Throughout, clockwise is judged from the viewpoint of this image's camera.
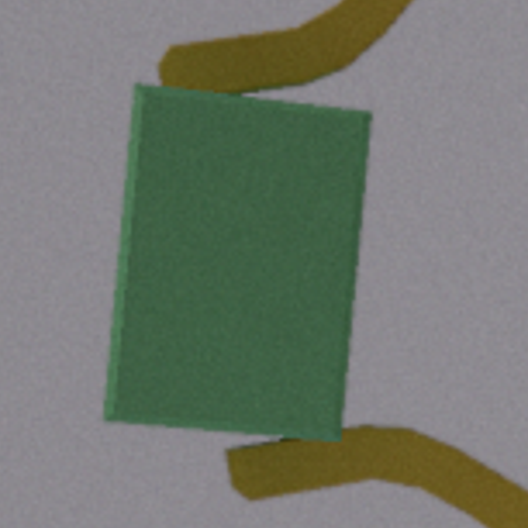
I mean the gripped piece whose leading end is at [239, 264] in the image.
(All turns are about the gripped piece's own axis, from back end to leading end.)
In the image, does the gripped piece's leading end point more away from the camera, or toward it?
Toward

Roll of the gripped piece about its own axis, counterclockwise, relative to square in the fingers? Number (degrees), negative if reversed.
-15
